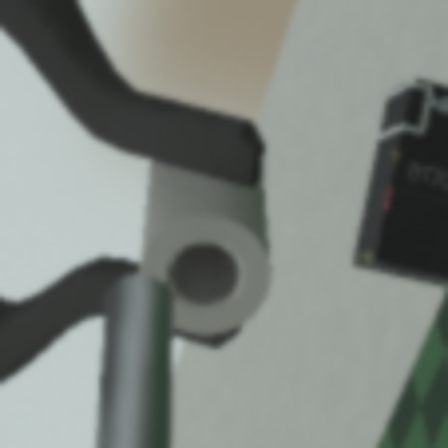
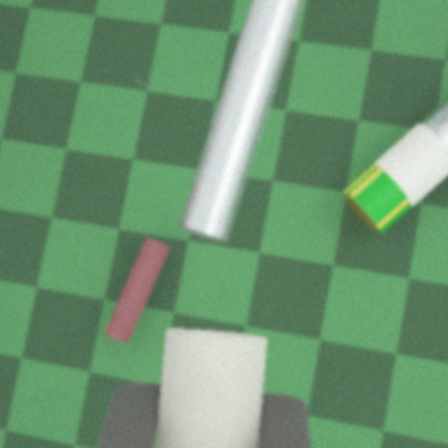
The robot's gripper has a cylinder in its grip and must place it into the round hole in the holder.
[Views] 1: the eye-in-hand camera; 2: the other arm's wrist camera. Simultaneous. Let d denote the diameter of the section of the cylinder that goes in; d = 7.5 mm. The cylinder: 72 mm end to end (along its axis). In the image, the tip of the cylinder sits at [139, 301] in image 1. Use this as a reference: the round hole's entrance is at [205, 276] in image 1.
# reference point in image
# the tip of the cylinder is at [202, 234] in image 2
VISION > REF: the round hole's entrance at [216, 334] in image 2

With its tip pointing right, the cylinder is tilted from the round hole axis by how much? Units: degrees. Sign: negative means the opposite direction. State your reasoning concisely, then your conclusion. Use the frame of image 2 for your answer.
Tip at [202, 234]
30 mm back along its center line: [263, 44]
If it were straight, that would be at [221, 33]
The difference has a component of 43.8 px right
At about 6.72 px/mm, that's 43.8 / 6.72 = 6.5 mm
Its back end leans asin(6.5 / 30) = 13° that way, so its tip points left
Answer: -13
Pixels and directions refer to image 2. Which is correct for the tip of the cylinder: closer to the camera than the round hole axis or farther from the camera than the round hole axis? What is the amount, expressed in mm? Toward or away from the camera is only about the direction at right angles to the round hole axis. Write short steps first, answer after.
Image 2: tip at [202, 234], round hole at [216, 334]
Image 1: tip at [139, 301], round hole at [205, 276]
Let g be the gap along the axis, d the offset away from image 2's camera, and s the offset to the right in image 2
s ≈ -3.5 mm
In image 2 it looks 14.3 mm out along the axis: 1.0 g + 0.05 d = 14.3
In image 1 it looks -7.1 mm across the axis (right is positive): 1.0 d - 0.08 s = -7.1
Solving: g = 14.7 mm, d = -7.4 mm
Answer: Closer, 7.4 mm
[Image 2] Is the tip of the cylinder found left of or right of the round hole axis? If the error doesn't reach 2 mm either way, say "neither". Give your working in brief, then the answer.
Tip at [202, 234], round hole at [216, 334]
Gap along the axis ≈ 14.6 mm
Pushed straight in, it lands at [193, 334]
Its miss has a component of 23.4 px left
Scale that way ≈ 6.65 px/mm
Offset = 23.4 / 6.65 = 3.5 mm
Answer: Left
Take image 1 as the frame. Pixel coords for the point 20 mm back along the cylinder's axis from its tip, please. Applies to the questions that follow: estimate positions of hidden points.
[134, 430]
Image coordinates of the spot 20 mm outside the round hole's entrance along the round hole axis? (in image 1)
[204, 358]
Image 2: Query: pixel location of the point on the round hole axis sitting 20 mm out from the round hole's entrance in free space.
[228, 206]
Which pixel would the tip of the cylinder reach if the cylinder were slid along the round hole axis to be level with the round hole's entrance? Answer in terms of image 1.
[145, 244]
